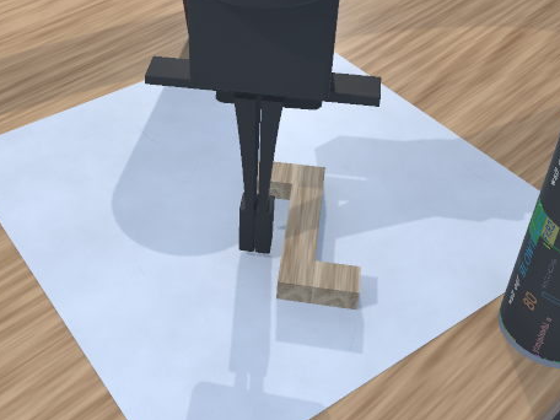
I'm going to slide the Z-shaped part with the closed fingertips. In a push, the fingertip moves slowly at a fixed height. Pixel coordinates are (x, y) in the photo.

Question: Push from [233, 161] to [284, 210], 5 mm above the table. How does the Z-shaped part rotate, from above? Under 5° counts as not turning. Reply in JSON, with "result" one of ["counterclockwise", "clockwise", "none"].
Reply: {"result": "clockwise"}
